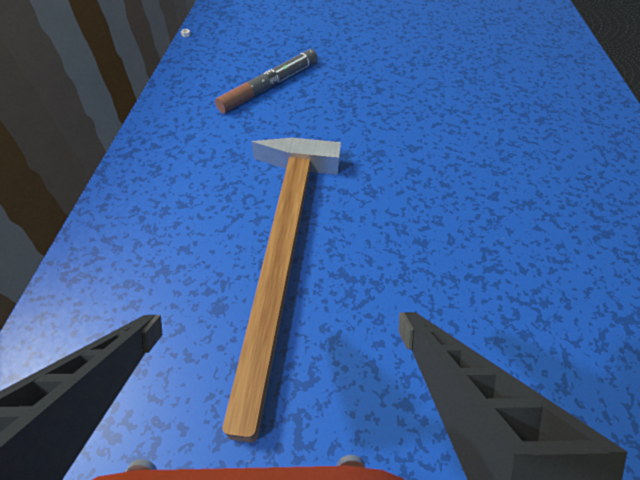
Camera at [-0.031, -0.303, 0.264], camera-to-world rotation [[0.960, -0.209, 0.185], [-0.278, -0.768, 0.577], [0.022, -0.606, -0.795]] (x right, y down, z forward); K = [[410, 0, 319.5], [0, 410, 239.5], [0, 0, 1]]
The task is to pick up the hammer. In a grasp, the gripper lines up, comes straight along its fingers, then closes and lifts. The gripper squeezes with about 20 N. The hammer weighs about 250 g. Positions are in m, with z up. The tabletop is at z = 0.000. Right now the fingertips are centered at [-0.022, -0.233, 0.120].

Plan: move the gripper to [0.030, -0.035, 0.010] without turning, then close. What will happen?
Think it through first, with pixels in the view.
Open fingertips: [244, 168] and [345, 168]
Their height above the table: 0.010 m
Way in: clear.
The fingers overlap it by 0.014 m from their tips.
Width at the pads: 0.020 m
Once gripped, the pads press on it about 5° from head-on.
Weight: about 250 g
Center of mass: [300, 170]
The pads can hold that.
Answer: It's held firmly, and lifts cleanly.

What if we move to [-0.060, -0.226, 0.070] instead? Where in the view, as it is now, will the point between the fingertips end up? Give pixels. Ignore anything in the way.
[206, 376]

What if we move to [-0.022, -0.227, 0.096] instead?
[281, 335]

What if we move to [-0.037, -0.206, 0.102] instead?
[238, 295]

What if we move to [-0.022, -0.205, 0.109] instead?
[270, 278]
